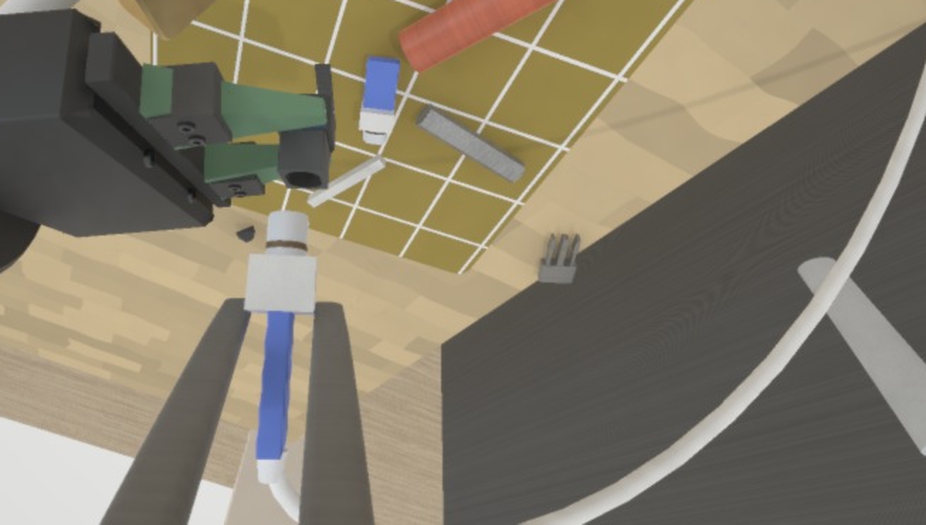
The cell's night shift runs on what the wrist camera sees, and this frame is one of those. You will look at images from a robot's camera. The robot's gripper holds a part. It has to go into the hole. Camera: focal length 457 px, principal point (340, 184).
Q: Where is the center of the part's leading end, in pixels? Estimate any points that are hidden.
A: (289, 217)
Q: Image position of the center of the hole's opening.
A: (303, 180)
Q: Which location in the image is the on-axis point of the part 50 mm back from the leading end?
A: (273, 429)
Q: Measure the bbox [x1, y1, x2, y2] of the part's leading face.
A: [269, 210, 308, 223]
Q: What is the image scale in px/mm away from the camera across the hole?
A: 1.0
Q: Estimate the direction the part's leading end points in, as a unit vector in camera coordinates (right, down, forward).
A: [0.04, -0.95, 0.31]
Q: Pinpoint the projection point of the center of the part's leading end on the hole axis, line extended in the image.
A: (300, 229)
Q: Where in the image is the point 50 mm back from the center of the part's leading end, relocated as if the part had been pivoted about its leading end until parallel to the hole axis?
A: (273, 429)
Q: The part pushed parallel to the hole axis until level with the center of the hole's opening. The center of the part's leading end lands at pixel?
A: (293, 163)
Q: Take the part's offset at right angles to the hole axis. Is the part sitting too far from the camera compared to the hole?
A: No
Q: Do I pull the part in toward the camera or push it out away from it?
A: Push it out away from the camera, 14 mm.
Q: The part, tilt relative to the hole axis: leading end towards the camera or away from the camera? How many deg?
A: 0 degrees
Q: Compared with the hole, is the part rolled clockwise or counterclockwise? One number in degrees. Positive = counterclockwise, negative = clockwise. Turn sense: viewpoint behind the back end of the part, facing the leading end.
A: -6
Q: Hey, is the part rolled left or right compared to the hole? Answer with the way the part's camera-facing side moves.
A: Right
